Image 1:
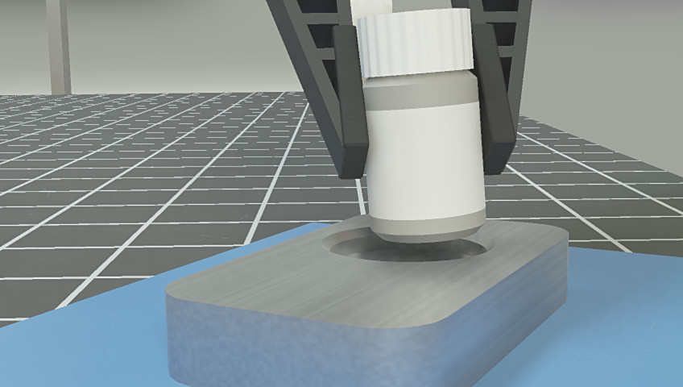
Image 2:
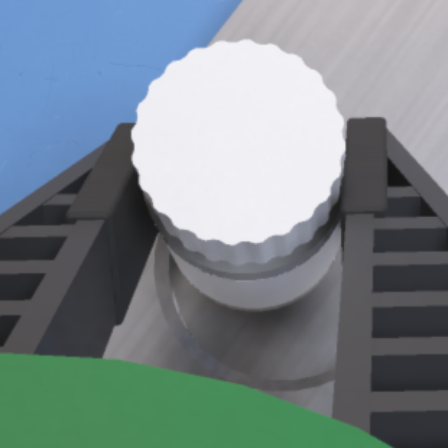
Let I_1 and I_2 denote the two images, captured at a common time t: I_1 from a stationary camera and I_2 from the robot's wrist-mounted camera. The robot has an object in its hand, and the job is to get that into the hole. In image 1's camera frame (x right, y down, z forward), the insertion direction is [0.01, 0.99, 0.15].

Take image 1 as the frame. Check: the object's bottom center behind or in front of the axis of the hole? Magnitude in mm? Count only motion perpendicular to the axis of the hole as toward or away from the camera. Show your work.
Image 1: bottom at (428, 233), hole at (407, 241)
Image 2: bottom at (256, 228), hole at (284, 260)
Let g be the gap along the axis, d the offset away from image 1's camera, and s the offset to the right in image 1
s ≈ 4.5 mm
In image 1 it looks 1.8 mm out along the axis: 0.98 g + 0.21 d = 1.8
In image 2 it looks 5.6 mm out along the axis: 0.24 g - 0.82 d + 0.52 s = 5.6
Solving: g = 2.5 mm, d = -3.2 mm
Final answer: in front, 3.2 mm
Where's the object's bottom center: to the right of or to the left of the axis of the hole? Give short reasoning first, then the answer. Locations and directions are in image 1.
Bottom at (428, 233), hole at (407, 241)
Gap along the axis ≈ 2.6 mm
Pushed straight in, it lands at (428, 245)
Its miss has a component of 21.0 px to the right
Scale that way ≈ 4.68 px/mm
Offset = 21.0 / 4.68 = 4.5 mm
Final answer: right
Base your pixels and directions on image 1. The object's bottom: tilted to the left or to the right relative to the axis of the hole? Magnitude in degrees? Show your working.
Bottom at (428, 233)
30 mm back along its center line: (418, 91)
If it were straight, that would be at (429, 91)
The difference has a component of 10.5 px to the left
At about 4.84 px/mm, that's 10.5 / 4.84 = 2.2 mm
Its top leans asin(2.2 / 30) = 4° that way, so its bottom points to the right
Final answer: right, 4°
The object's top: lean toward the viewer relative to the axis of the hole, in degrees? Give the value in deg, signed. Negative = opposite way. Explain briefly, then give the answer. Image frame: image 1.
If it were straight, the object would be seen about 78° from end-on
It's seen about 80° from end-on
Its top leans 80 - 78 = 2° away from the viewer, so its bottom points toward the viewer
Final answer: -2
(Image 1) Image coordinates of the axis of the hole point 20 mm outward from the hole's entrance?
(407, 149)
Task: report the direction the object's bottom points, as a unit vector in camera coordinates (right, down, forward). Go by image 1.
[0.08, 0.99, 0.13]
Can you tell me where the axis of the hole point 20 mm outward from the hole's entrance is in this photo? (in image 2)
(270, 225)
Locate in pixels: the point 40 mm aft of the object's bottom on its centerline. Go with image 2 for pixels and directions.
(241, 154)
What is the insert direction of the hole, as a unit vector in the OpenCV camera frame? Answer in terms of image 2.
[0.01, 0.29, 0.96]
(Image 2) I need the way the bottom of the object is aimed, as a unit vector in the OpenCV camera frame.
[-0.06, 0.25, 0.97]
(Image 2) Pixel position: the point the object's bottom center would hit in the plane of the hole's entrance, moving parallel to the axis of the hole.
(258, 233)
